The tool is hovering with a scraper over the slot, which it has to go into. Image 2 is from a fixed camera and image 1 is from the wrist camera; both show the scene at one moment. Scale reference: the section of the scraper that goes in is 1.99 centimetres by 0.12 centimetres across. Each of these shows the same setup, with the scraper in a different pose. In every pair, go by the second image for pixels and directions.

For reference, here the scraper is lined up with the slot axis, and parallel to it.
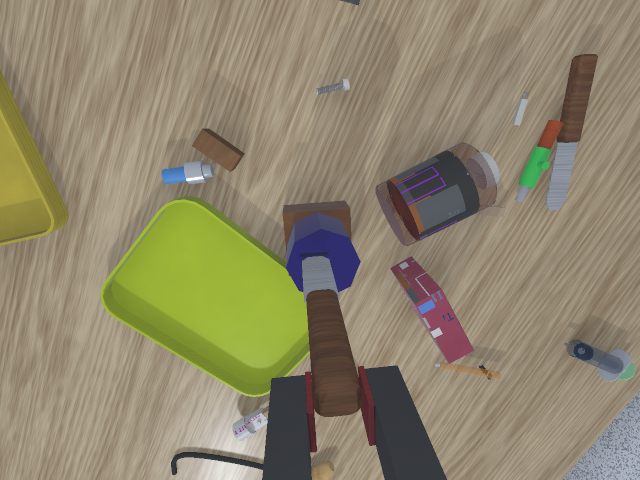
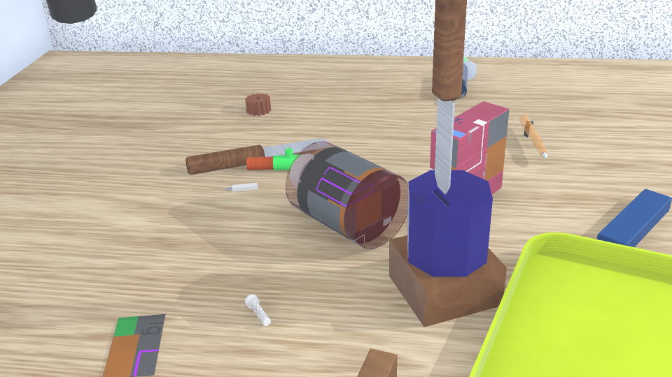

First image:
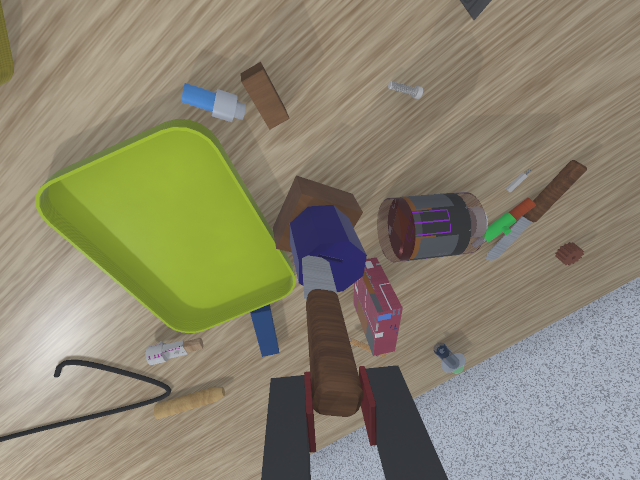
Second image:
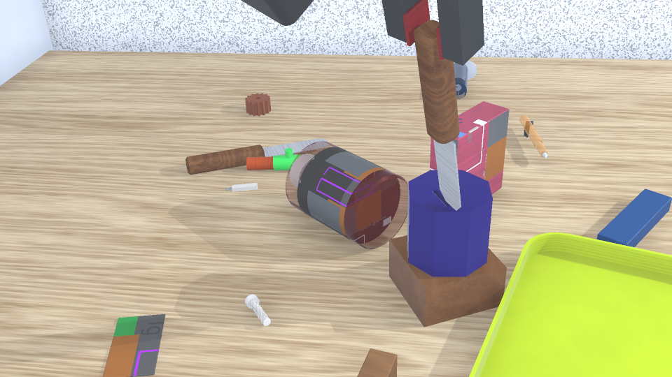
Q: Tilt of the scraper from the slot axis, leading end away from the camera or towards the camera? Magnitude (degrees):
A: away, 20°
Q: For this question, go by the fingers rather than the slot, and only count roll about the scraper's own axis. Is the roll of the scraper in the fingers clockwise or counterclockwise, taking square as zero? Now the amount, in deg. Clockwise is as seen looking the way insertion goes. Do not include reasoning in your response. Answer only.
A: clockwise, 15°
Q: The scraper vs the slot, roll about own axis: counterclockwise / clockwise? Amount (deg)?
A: counterclockwise, 11°
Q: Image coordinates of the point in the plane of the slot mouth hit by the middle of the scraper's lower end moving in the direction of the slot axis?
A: (451, 207)
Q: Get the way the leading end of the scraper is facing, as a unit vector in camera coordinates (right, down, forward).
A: [0.19, 0.63, 0.76]
